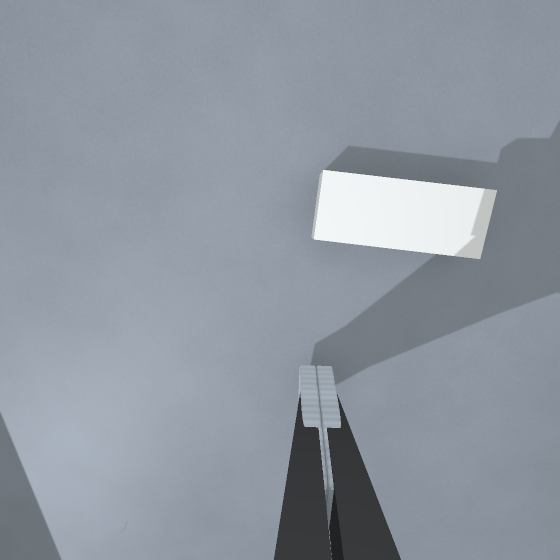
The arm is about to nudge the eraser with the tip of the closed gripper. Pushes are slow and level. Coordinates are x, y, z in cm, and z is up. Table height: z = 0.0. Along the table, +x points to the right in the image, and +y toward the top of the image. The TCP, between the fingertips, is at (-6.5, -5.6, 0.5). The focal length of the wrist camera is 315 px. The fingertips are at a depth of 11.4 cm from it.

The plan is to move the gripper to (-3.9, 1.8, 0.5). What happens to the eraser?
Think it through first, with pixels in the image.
The push goes from (314, 381) to (403, 165).
In the image, it goes mostly up.
The center of mass is at (397, 215).
The push's line passes left of the center of mass.
Pushing up, left of the center of mass, turns it clockwise.
Answer: It slides, and turns clockwise by about 40° (seen from above).

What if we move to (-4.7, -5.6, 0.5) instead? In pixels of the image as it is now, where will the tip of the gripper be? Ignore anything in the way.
(365, 382)
